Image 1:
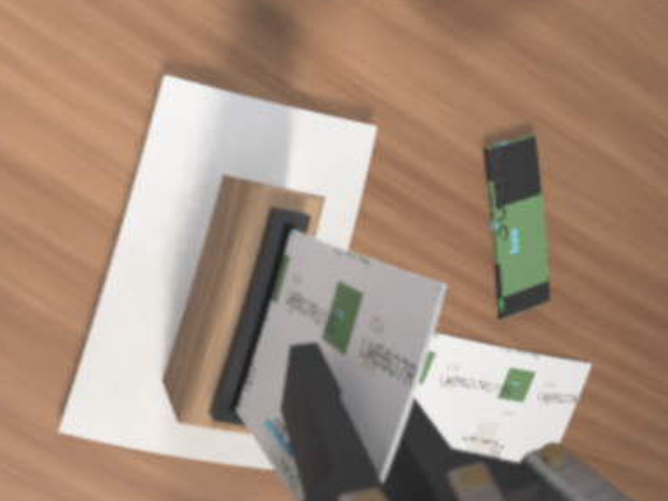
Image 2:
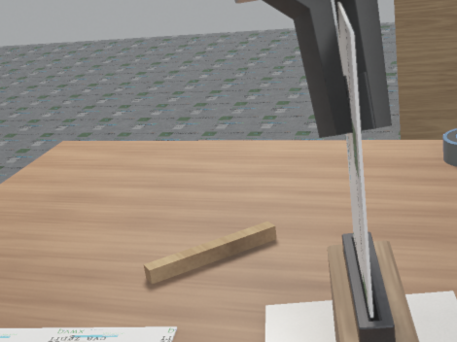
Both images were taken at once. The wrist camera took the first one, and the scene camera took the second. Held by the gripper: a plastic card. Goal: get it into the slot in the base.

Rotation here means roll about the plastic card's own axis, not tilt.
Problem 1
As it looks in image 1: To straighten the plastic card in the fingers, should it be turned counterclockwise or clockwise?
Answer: Counterclockwise
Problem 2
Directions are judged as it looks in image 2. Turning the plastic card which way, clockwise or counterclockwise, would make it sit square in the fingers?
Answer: Counterclockwise
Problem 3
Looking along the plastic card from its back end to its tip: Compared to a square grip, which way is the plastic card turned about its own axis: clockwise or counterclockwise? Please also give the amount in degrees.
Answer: 16° clockwise
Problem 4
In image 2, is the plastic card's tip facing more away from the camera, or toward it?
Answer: Away
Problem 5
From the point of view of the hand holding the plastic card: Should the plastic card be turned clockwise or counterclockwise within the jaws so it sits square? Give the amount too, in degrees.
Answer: 16° counterclockwise
